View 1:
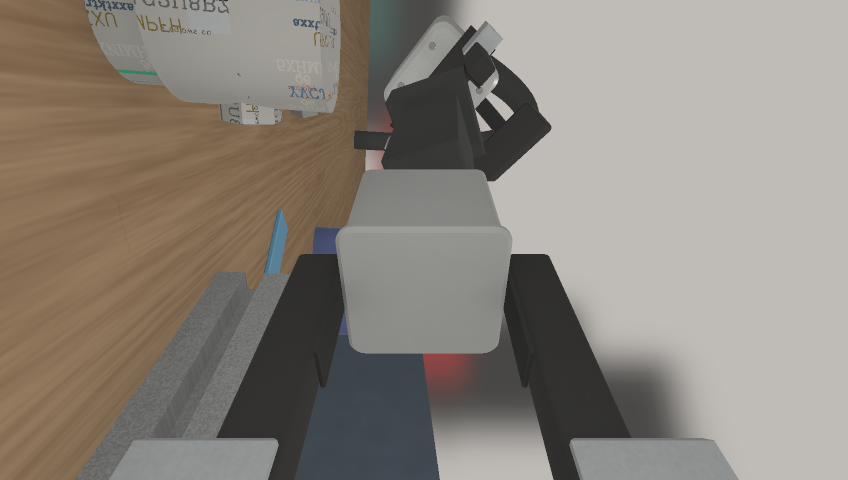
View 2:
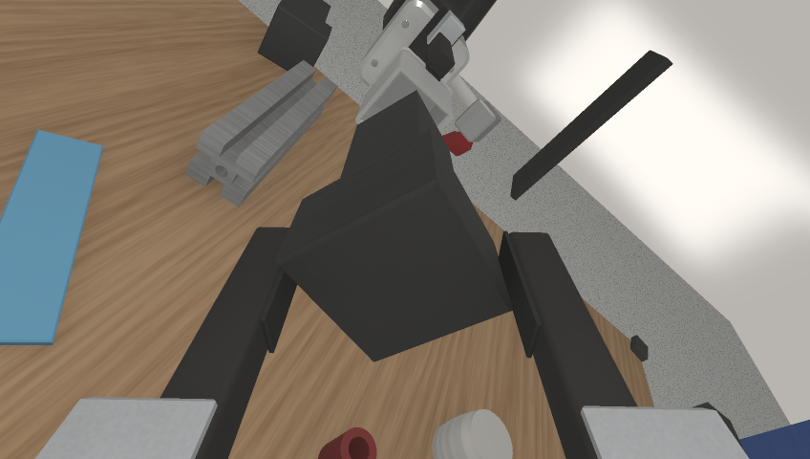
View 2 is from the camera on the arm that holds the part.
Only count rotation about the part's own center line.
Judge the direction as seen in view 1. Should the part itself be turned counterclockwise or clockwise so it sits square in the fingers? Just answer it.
counterclockwise
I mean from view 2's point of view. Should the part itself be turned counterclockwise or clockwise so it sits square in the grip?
clockwise
